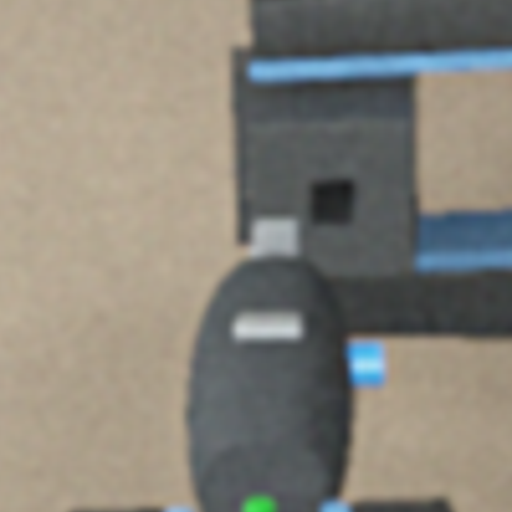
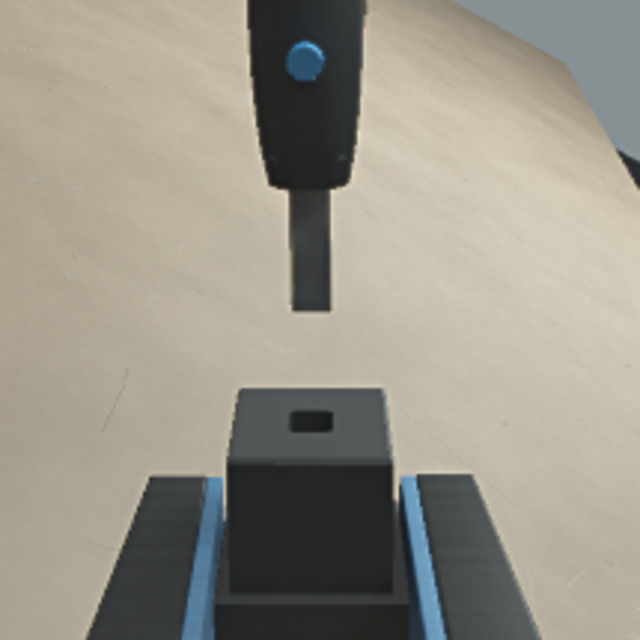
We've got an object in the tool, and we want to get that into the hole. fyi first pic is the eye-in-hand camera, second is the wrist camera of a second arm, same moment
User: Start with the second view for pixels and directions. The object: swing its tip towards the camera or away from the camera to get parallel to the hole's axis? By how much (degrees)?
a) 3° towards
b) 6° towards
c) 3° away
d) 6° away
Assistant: c
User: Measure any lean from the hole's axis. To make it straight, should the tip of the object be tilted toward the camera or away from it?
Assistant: The tip should be tilted 3° away from the camera.
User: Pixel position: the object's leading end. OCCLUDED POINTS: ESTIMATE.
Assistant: (311, 306)
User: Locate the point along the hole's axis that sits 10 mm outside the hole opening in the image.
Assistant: (309, 328)
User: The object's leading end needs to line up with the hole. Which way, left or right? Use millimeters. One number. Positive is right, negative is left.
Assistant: 0
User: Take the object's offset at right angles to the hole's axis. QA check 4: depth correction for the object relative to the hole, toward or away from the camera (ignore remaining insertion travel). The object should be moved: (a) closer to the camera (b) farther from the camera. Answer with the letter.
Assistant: a
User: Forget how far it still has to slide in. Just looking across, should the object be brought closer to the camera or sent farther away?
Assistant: closer
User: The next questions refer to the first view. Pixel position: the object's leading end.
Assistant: (277, 241)
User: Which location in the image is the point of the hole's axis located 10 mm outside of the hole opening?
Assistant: (339, 240)
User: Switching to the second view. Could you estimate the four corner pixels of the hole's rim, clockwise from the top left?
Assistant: (288, 410), (333, 410), (333, 432), (287, 432)
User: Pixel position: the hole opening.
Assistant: (310, 421)
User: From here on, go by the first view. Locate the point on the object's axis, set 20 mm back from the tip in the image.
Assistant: (273, 333)
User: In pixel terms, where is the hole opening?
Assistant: (333, 203)
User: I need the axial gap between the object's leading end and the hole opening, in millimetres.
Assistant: 10
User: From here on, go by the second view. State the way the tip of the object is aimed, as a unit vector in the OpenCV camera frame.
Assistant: [0.02, 0.98, 0.20]
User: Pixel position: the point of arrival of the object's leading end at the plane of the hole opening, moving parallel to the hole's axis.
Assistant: (312, 396)
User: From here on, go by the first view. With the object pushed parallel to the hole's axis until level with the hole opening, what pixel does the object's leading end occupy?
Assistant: (274, 203)
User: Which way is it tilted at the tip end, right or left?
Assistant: right
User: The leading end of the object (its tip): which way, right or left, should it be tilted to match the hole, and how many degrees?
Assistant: Left, 3°
